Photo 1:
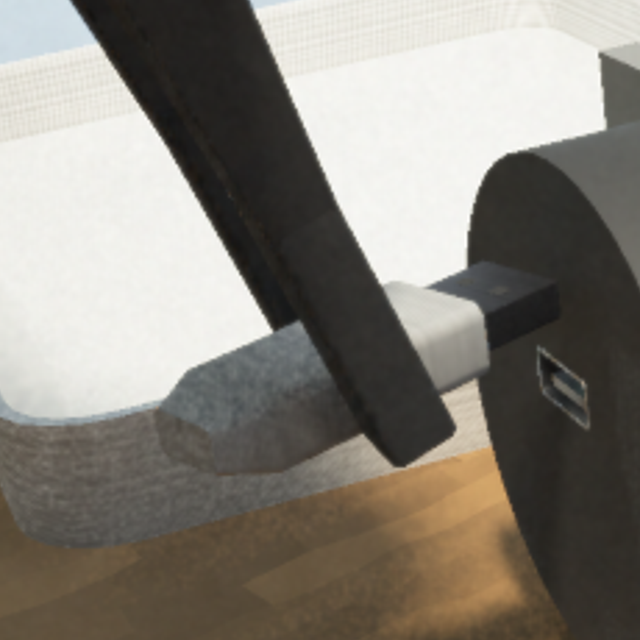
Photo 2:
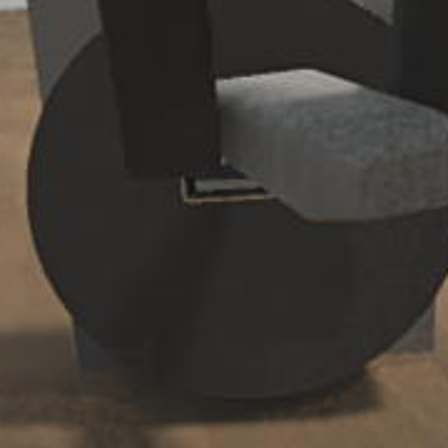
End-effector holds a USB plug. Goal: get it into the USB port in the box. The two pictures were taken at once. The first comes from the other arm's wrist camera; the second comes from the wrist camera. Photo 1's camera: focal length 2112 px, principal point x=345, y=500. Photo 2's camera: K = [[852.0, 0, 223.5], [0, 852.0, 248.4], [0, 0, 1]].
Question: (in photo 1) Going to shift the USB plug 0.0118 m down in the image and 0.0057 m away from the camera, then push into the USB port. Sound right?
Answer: No. Tilt the USB plug's back end 8 degrees up in the image and 19 degrees away from the camera, pivoting on its tip. Then make that move, and guide it straight in.

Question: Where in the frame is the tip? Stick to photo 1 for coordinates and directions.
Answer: x=522, y=288

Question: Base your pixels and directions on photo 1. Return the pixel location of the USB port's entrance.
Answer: x=562, y=387

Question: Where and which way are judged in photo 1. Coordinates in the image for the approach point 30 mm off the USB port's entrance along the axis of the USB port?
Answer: x=313, y=456

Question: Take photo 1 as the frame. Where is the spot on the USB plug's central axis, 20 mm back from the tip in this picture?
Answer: x=384, y=351

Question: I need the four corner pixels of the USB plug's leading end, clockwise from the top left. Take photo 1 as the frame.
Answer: x=483, y=259, x=558, y=279, x=563, y=318, x=488, y=297

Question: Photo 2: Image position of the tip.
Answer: x=226, y=92

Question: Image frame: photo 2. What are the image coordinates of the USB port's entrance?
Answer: x=229, y=179

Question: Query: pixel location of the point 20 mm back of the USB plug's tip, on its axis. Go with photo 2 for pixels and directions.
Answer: x=287, y=122

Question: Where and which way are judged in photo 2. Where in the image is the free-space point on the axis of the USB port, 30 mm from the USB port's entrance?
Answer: x=228, y=259

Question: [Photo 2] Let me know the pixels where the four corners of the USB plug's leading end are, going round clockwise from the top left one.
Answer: x=182, y=81, x=267, y=70, x=269, y=103, x=184, y=115

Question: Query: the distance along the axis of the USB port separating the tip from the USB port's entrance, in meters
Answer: 0.0036

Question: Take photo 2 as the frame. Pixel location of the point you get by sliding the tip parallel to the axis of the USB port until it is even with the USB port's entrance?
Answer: x=226, y=87

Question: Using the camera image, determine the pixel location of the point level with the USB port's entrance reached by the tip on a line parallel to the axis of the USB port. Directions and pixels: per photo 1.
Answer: x=552, y=280

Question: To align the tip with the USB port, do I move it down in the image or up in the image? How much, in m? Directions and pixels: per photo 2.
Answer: 0.0131 m down
